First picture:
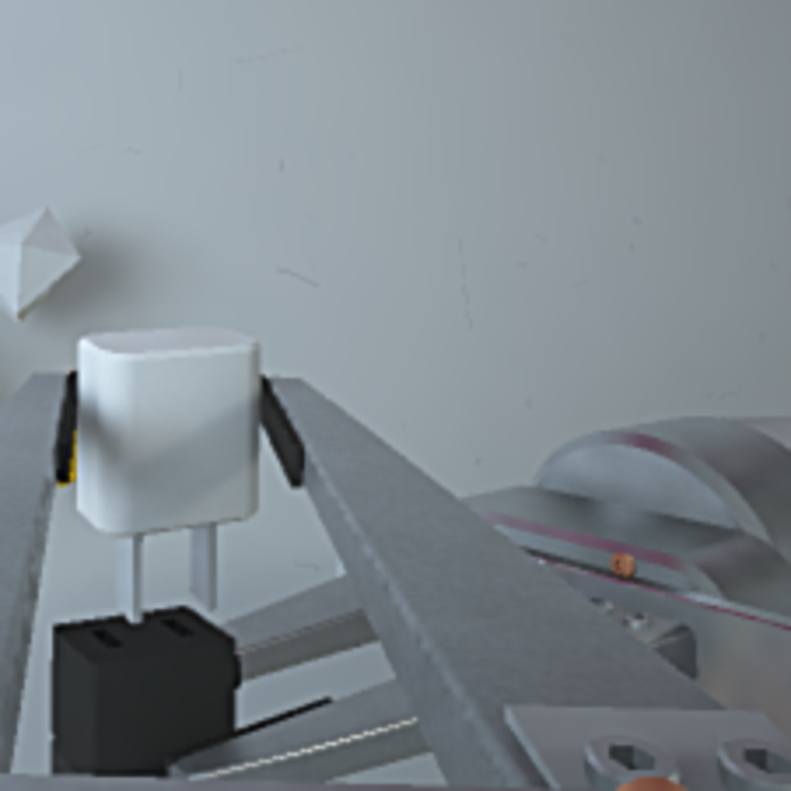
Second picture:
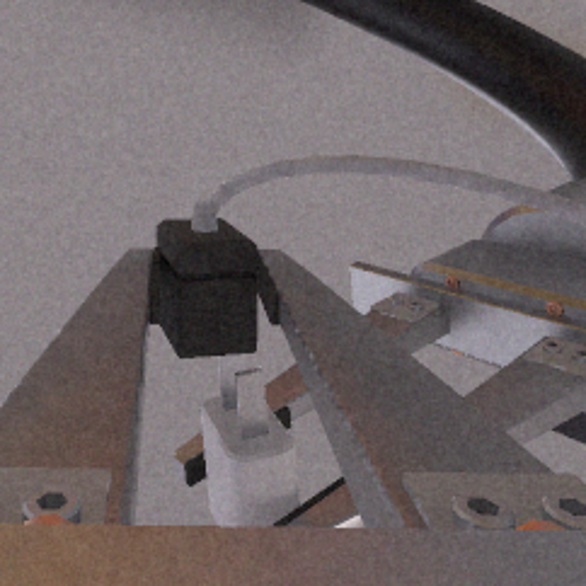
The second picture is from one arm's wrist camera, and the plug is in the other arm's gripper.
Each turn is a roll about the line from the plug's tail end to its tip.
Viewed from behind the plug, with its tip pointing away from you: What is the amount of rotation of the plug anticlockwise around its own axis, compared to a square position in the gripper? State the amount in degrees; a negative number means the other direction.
22
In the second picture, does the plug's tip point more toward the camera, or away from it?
toward
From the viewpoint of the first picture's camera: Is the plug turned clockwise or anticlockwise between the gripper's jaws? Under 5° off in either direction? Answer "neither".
anticlockwise
